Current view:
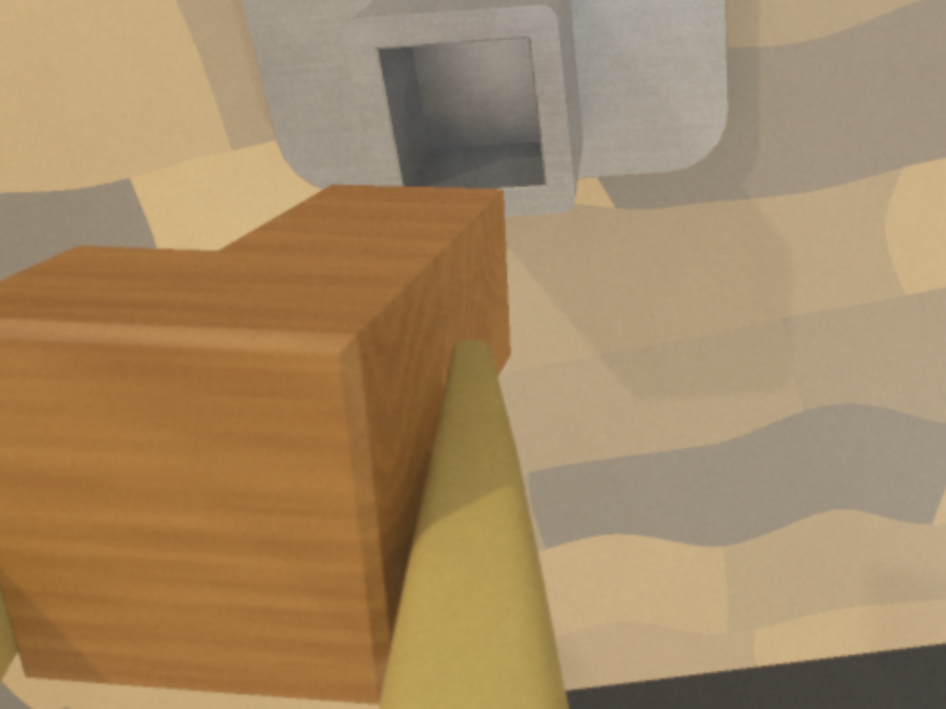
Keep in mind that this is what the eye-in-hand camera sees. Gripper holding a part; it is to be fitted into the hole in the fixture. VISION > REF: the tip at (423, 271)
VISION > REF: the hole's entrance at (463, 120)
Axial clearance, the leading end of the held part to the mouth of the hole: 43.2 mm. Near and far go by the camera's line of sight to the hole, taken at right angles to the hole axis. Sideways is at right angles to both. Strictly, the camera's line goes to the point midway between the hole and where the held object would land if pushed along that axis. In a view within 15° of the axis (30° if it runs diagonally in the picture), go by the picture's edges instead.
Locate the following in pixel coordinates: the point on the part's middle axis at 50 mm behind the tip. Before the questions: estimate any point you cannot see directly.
(250, 446)
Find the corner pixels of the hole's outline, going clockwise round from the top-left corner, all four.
(377, 49), (528, 38), (544, 185), (404, 195)
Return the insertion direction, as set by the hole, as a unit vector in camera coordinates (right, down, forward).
[0.00, -0.51, 0.86]
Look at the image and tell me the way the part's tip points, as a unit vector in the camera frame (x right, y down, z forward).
[0.10, -0.40, 0.91]
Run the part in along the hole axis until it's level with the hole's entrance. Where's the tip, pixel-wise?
(469, 163)
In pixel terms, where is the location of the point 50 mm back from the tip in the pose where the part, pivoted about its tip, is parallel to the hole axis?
(323, 510)
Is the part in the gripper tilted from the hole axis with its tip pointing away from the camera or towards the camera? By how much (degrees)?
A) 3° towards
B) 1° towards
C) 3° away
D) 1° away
C
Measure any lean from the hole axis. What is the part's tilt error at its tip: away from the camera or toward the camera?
The tip is off by 3° away from the camera.
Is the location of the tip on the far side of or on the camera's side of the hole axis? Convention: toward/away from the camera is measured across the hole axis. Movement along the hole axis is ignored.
Far side
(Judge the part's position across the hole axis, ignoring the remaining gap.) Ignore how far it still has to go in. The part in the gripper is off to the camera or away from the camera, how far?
Away from the camera, 6.0 mm.
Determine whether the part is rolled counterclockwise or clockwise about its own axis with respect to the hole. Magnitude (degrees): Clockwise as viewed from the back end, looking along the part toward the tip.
Clockwise, 4°
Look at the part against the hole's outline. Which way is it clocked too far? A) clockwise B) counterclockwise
A
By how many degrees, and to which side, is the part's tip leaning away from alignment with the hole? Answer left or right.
9 degrees, right
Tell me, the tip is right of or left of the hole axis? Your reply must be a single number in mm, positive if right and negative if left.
3.5
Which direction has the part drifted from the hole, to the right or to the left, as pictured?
It has drifted to the right.
